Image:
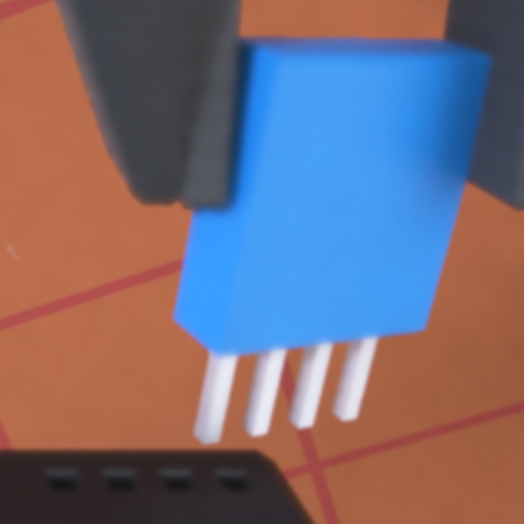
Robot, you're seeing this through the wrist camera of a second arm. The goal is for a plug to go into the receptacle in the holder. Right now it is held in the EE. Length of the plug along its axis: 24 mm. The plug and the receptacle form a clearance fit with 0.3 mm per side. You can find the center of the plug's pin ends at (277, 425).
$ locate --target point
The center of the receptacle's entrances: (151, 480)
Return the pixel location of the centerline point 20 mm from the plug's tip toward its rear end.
(349, 115)

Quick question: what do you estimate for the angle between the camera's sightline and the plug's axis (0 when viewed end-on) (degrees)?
60.2 degrees

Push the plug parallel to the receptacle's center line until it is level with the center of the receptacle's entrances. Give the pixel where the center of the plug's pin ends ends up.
(271, 459)

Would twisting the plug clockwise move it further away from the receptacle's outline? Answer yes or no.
No

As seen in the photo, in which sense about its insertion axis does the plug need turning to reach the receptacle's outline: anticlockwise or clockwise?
clockwise

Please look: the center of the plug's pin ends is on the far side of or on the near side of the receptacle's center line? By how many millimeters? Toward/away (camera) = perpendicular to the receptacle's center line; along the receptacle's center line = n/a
far side, 5 mm

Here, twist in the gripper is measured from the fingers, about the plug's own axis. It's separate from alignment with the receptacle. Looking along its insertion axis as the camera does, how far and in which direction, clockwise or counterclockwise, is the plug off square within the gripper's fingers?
It's 21.4° counterclockwise off square in the fingers.

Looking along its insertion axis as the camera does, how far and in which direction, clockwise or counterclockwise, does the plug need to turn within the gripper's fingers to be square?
It needs to turn 21.4° clockwise in the fingers.

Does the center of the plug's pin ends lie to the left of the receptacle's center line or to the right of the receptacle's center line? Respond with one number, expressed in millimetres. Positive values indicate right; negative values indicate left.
7

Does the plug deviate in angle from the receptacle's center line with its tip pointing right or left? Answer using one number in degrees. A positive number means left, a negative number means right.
3.4

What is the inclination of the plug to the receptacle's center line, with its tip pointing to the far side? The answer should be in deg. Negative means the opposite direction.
2.1

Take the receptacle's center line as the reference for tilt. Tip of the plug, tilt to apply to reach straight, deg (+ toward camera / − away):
2.1°
